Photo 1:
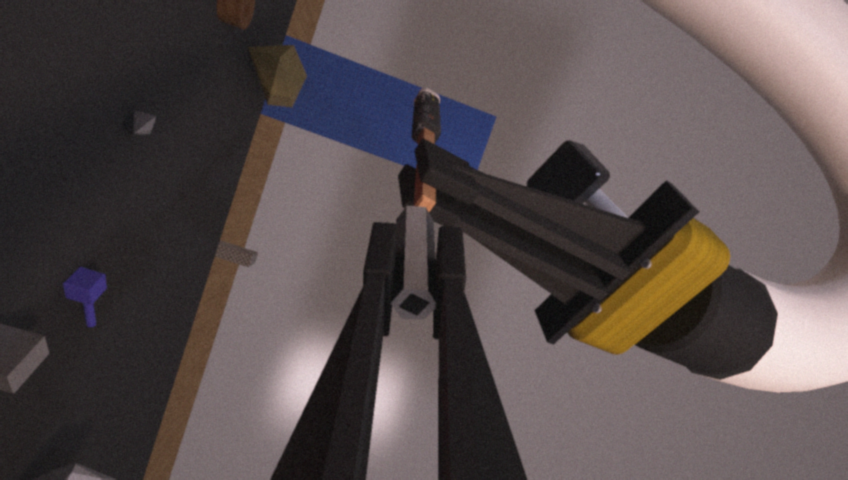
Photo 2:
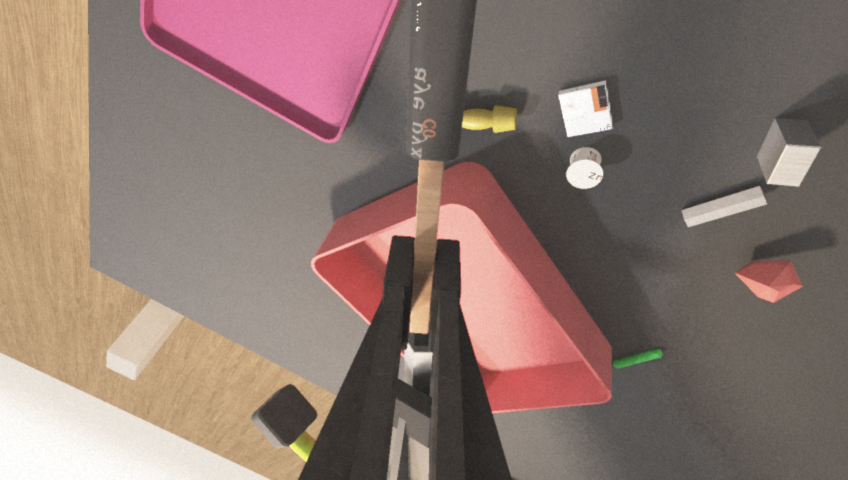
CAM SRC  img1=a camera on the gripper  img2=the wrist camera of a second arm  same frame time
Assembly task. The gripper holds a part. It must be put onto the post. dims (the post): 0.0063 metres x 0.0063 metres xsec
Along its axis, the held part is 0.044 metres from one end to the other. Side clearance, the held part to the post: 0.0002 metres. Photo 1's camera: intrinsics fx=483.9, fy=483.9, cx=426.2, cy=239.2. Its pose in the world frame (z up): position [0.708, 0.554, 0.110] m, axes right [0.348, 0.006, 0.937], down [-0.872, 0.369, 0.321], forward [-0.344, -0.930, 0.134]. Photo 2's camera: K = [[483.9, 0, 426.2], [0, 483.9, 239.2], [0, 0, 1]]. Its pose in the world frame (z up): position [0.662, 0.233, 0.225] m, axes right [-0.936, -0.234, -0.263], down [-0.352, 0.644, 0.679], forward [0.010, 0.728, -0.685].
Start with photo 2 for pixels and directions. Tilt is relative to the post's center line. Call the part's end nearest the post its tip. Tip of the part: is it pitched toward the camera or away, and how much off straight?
Away, 2°
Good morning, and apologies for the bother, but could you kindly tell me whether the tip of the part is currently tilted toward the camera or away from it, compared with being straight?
Away
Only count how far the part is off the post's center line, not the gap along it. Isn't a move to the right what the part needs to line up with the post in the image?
No
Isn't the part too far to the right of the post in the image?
Yes
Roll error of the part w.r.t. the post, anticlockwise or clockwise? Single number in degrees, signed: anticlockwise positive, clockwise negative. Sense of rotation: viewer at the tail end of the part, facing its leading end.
-3
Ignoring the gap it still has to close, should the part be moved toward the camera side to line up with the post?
Yes
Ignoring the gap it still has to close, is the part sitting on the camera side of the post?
No
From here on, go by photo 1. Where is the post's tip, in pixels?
[424, 206]
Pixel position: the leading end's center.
[415, 219]
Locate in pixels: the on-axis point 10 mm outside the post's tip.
[424, 219]
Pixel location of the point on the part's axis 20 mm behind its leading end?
[414, 253]
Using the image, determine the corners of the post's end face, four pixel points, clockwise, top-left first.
[422, 197], [434, 204], [426, 214], [415, 207]
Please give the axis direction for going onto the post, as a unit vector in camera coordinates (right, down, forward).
[0.01, -0.56, 0.83]
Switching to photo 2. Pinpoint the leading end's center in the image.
[423, 338]
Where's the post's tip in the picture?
[419, 327]
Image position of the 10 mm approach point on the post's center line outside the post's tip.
[418, 344]
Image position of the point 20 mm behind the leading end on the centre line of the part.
[421, 371]
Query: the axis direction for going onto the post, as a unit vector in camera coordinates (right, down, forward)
[0.06, -0.74, -0.67]
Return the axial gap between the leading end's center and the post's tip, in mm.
10.2 mm
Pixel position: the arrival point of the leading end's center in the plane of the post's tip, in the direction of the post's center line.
[424, 321]
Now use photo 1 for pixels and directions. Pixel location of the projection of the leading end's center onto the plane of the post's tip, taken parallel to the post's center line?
[415, 205]
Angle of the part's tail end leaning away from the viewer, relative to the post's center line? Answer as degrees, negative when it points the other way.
2
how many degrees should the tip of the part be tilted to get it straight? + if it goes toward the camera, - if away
-2°
